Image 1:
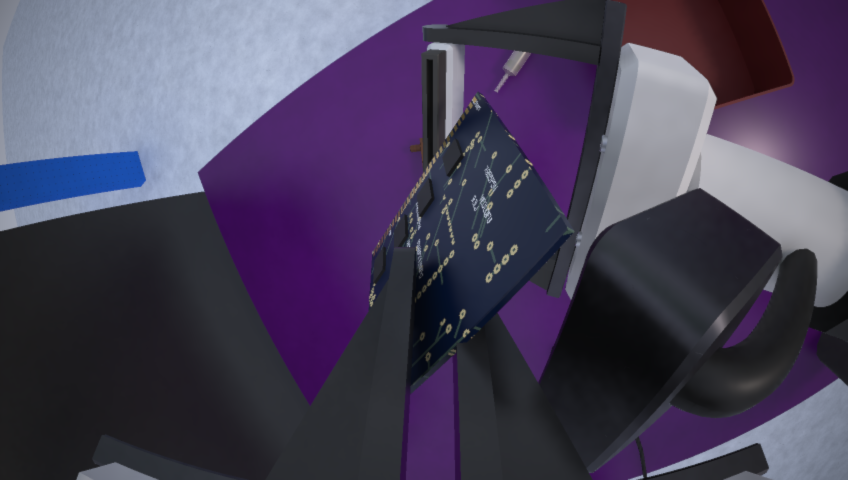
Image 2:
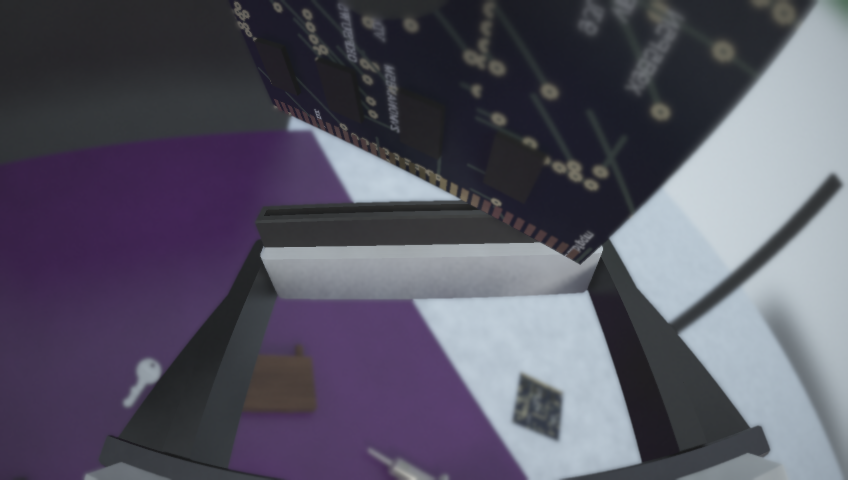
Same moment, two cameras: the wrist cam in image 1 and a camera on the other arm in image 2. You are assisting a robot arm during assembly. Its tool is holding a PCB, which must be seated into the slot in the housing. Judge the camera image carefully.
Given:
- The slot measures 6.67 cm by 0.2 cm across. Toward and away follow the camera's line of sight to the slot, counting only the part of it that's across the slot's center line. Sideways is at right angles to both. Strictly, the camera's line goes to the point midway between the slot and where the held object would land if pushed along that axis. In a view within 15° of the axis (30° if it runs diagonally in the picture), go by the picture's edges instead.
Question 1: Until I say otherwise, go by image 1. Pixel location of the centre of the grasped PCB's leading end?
(421, 180)
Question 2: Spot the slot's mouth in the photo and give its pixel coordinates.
(430, 159)
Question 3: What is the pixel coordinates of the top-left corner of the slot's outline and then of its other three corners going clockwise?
(426, 61), (432, 62), (433, 237), (428, 236)
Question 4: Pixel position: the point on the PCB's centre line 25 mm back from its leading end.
(426, 226)
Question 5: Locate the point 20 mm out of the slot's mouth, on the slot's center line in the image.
(405, 189)
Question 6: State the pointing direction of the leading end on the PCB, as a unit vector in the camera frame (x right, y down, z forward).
[-0.06, -0.61, 0.79]
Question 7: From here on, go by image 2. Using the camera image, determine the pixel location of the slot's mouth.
(430, 207)
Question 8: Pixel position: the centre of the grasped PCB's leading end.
(410, 170)
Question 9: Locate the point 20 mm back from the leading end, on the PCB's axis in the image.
(406, 88)
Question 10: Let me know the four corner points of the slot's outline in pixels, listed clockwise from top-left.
(270, 209), (591, 203), (594, 209), (267, 215)
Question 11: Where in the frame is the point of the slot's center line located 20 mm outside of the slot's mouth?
(428, 108)
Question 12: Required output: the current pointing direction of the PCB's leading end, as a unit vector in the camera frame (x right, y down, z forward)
[0.00, 0.38, 0.92]
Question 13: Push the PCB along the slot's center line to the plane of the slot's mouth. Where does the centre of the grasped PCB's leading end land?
(412, 208)
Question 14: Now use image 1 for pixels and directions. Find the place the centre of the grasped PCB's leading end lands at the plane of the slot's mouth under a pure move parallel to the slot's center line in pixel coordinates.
(430, 168)
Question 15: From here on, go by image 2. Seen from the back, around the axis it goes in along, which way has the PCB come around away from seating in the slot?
Clockwise
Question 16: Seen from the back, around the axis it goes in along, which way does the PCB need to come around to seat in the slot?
Counterclockwise
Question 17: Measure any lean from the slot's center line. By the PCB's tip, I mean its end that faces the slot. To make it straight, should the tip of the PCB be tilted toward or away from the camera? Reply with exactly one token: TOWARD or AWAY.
TOWARD
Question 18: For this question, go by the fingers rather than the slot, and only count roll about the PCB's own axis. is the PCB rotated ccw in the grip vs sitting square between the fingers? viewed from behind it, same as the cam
no
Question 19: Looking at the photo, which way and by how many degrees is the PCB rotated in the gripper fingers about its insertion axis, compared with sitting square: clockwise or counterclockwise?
clockwise, 31°
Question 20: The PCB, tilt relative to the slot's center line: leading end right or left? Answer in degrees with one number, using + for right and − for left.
-1
